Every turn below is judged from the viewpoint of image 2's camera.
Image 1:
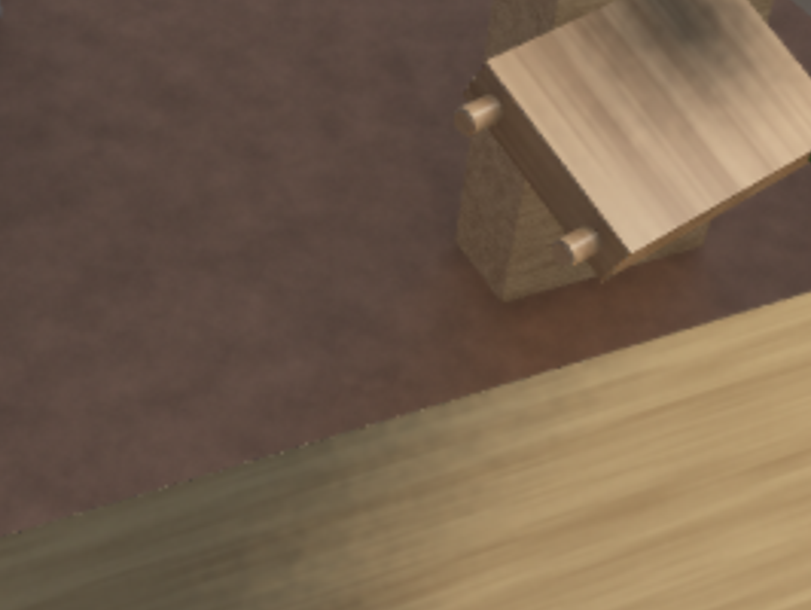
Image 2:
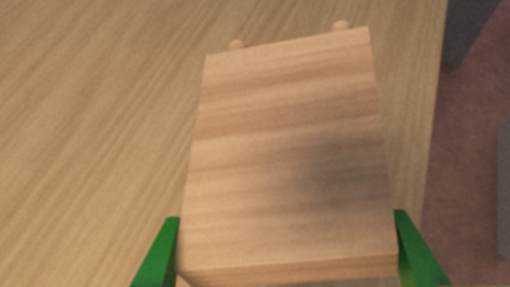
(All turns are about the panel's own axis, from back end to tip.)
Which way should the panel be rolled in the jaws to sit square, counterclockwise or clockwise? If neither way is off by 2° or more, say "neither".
Clockwise
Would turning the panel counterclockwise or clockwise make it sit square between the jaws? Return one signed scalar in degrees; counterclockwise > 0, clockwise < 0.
-12
